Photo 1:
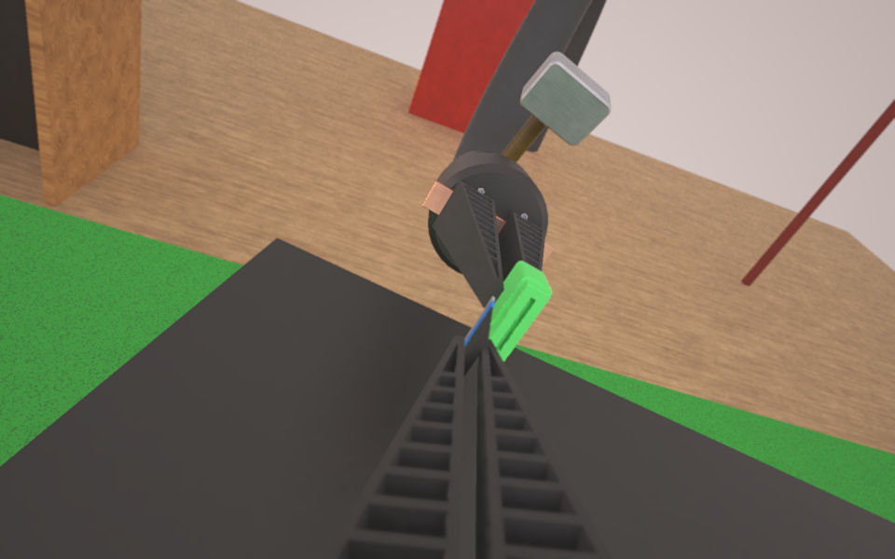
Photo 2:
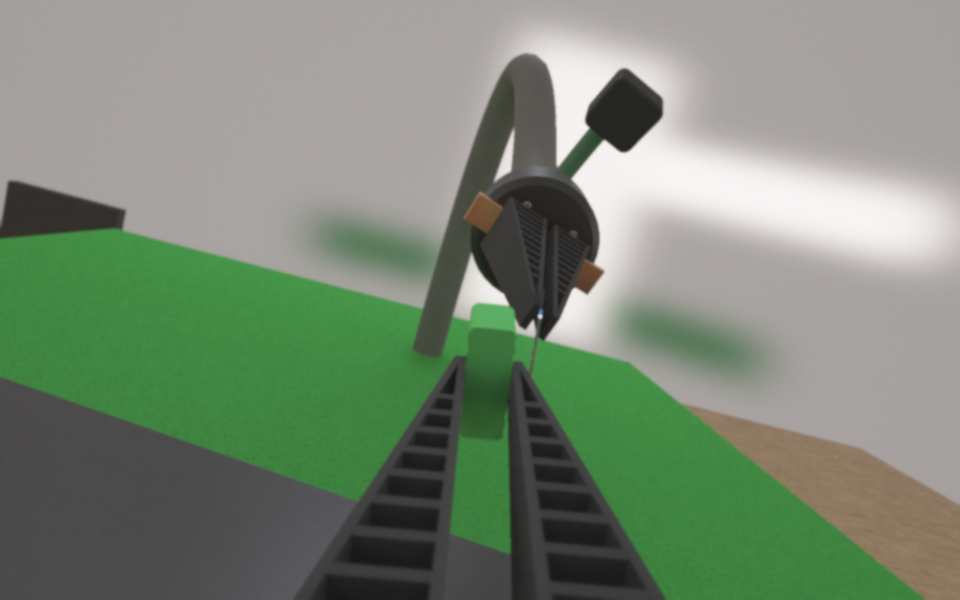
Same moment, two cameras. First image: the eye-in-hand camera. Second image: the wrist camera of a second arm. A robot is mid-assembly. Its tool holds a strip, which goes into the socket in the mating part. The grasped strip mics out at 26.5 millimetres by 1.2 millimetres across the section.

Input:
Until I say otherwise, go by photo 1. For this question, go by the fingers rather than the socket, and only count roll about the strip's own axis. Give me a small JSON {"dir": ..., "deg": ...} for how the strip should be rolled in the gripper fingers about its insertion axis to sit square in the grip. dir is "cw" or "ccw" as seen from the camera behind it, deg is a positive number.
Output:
{"dir": "ccw", "deg": 24.2}
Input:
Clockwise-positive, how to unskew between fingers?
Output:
-24.2°
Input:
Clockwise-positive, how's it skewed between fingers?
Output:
+24.2°
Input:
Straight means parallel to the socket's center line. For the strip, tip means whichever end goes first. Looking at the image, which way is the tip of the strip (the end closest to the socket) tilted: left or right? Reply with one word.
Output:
right
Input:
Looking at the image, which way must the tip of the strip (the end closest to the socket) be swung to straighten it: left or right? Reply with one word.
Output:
left
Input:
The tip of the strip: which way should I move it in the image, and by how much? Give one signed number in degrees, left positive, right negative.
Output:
7.7°
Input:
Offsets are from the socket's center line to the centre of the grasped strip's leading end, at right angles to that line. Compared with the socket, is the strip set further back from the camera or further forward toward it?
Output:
Further forward
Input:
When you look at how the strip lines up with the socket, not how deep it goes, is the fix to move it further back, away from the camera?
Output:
Yes
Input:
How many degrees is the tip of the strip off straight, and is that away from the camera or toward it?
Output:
2.9°, away from the camera
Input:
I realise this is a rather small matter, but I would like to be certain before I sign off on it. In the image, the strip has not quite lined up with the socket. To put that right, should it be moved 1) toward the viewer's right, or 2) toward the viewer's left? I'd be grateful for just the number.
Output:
1
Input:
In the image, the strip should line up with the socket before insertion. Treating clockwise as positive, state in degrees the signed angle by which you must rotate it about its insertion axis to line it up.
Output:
+1.6°
